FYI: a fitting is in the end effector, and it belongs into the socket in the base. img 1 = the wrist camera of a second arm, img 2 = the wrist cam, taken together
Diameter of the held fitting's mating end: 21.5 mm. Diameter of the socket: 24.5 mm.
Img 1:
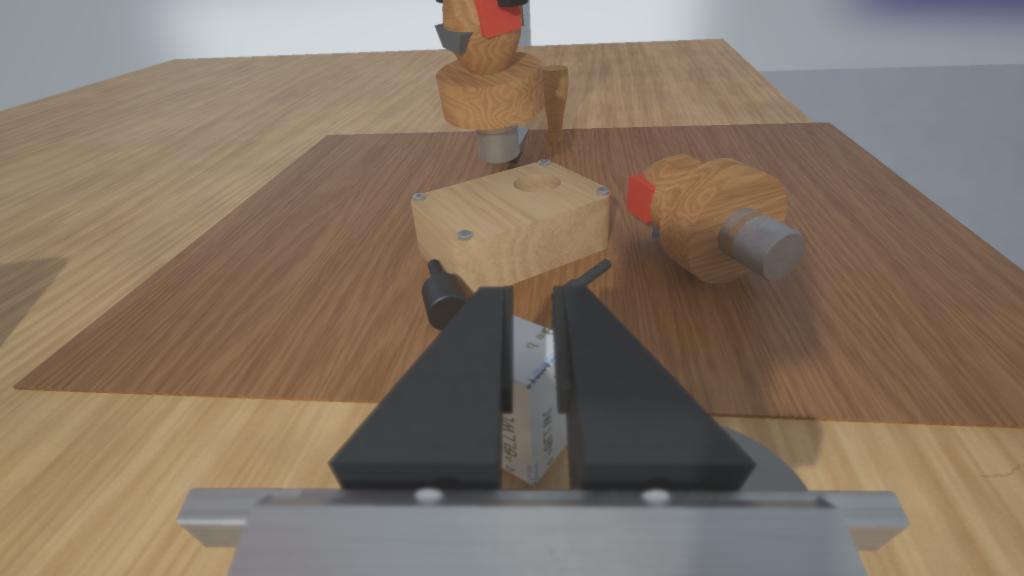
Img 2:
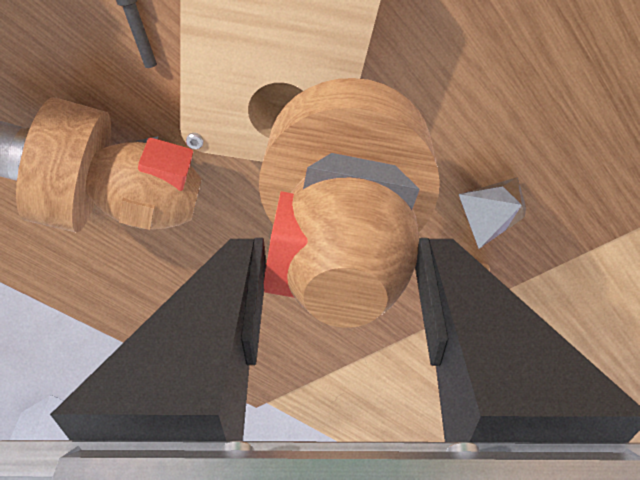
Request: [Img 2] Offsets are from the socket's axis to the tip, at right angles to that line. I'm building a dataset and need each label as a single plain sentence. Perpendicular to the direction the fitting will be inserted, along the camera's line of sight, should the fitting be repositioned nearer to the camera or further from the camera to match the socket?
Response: It should be repositioned further from the camera.
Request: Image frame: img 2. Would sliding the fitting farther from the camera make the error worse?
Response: No
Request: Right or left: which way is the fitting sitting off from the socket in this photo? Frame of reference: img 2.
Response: right
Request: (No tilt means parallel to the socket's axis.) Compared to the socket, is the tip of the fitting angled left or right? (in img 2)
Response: Right.
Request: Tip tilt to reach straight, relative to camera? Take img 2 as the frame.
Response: 6° toward the camera.
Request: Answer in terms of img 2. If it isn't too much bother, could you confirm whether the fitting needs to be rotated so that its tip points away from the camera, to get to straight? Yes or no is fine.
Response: No
